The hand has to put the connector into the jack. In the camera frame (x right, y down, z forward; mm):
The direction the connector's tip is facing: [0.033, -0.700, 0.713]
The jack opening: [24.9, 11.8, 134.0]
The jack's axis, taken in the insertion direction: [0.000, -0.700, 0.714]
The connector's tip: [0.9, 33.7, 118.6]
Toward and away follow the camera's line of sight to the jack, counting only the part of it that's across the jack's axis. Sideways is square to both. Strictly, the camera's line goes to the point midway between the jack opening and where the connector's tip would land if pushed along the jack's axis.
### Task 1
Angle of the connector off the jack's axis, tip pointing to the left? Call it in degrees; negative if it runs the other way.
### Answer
-2
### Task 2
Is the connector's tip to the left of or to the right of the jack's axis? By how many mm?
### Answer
left, 24.4 mm
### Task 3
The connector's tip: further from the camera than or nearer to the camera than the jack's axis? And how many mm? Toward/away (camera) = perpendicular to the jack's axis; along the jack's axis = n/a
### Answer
further, 1.9 mm
